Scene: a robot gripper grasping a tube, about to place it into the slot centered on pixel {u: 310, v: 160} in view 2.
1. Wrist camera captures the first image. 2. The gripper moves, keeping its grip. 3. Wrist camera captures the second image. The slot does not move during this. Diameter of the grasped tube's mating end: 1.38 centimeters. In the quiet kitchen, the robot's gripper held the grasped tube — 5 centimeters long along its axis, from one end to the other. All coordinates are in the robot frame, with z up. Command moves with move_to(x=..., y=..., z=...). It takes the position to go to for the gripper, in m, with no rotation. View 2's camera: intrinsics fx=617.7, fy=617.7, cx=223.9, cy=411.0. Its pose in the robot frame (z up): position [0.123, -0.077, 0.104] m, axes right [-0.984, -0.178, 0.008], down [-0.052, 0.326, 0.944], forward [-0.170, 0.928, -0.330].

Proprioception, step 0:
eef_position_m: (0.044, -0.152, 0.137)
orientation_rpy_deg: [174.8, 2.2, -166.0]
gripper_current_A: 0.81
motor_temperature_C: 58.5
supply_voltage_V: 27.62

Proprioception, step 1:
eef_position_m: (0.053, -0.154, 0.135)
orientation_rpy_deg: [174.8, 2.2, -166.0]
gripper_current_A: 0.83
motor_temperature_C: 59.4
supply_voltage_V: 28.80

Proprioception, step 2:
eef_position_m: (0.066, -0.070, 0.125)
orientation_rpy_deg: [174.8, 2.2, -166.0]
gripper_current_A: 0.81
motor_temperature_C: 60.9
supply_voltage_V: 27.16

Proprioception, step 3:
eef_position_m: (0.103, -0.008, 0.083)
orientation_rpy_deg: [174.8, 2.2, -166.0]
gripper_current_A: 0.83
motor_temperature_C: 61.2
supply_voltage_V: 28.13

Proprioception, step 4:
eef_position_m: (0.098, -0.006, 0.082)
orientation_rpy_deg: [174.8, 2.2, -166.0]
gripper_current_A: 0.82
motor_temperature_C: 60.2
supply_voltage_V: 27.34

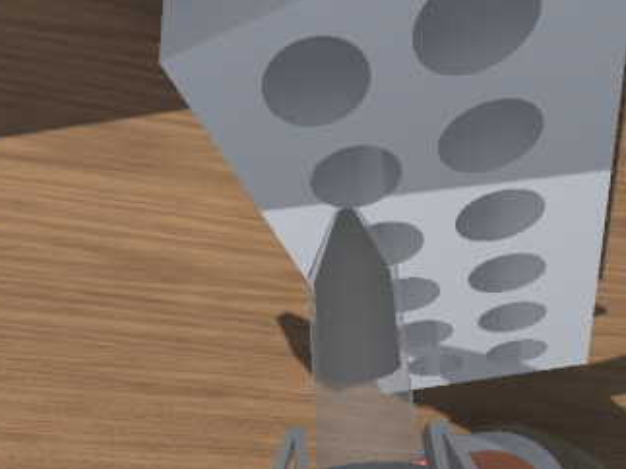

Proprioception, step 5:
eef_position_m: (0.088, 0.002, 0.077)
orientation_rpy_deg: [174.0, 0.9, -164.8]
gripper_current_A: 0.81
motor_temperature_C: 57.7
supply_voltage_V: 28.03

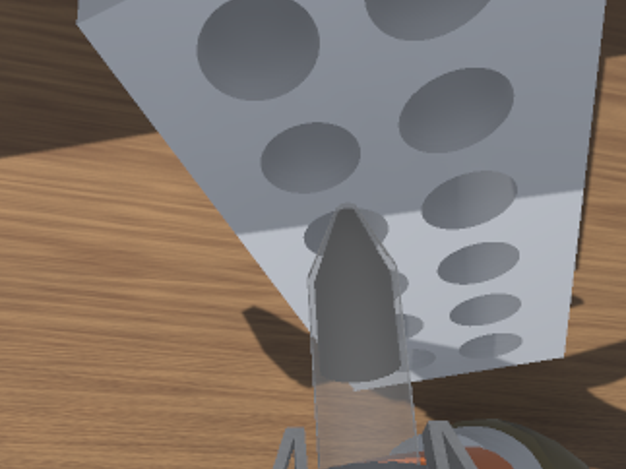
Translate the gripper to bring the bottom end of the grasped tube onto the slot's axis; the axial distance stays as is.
move_to(x=0.093, y=0.003, z=0.077)
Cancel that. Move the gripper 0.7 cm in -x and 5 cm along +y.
move_to(x=0.081, y=0.052, z=0.077)
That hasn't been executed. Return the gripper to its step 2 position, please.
move_to(x=0.066, y=-0.070, z=0.125)
